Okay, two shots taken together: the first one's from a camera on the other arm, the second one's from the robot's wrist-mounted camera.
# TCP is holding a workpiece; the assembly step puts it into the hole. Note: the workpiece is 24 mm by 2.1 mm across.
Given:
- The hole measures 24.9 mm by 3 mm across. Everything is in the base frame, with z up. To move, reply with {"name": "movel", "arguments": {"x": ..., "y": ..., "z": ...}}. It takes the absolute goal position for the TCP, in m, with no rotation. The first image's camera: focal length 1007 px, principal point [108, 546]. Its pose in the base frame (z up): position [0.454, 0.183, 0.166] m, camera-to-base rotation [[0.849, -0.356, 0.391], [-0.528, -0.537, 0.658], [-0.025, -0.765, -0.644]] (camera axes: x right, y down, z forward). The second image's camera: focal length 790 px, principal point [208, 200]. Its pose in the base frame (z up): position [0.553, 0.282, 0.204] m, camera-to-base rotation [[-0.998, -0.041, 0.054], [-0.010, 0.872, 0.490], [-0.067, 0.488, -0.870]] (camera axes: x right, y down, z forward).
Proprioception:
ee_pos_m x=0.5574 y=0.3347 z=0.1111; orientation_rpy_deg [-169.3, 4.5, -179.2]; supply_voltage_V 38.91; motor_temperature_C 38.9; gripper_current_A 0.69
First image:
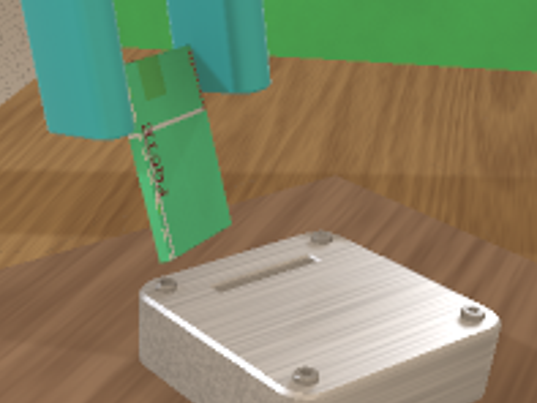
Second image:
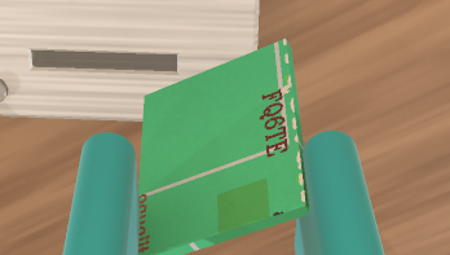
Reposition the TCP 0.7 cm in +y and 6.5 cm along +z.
{"name": "movel", "arguments": {"x": 0.5574, "y": 0.3417, "z": 0.1761}}
